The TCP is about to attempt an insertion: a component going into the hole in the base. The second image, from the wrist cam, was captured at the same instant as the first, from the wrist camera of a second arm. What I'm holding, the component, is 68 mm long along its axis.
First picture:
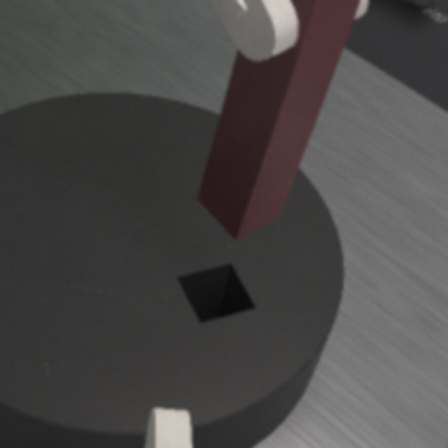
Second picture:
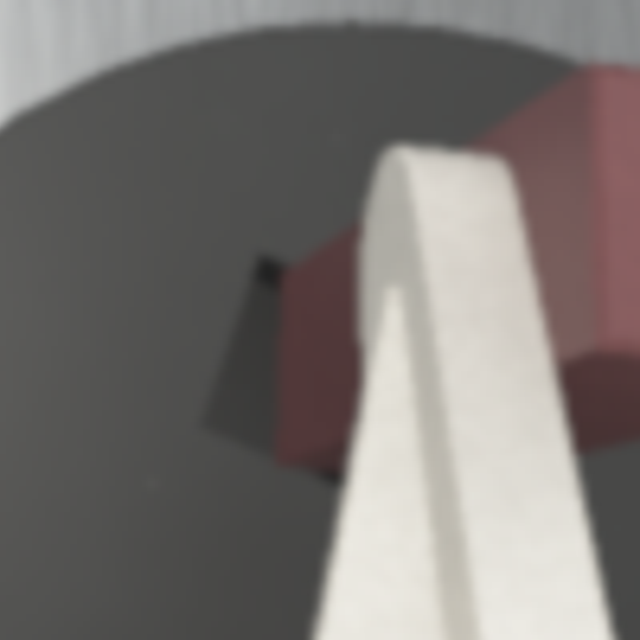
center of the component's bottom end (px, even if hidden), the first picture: (238,208)
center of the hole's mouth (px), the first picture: (216,292)
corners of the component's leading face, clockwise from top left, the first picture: (199,201), (240,179), (276,216), (235,239)
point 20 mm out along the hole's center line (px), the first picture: (229,232)
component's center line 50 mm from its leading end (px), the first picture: (300,17)
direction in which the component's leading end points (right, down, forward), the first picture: [-0.08, 0.62, 0.78]
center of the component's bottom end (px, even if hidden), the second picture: (368,378)
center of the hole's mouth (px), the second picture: (314,374)
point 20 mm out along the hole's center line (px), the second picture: (373,375)
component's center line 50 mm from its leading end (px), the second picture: (603,274)
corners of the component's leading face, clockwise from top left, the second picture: (287,282), (453,300), (452,477), (281,459)
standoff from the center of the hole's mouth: 26 mm
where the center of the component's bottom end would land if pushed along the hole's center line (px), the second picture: (293,378)
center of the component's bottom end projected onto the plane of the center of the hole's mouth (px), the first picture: (220,288)
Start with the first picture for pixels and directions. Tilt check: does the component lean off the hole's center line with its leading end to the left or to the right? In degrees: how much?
left, 4 degrees
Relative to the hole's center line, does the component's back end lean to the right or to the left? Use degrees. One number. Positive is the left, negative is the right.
-4
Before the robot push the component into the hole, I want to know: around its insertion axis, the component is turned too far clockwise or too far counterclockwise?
Too far counterclockwise
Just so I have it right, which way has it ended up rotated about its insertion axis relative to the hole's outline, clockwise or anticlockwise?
Anticlockwise
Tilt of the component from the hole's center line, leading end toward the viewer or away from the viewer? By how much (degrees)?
away, 4 degrees
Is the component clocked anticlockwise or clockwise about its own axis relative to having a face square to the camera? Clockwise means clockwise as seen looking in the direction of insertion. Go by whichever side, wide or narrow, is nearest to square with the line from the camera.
clockwise
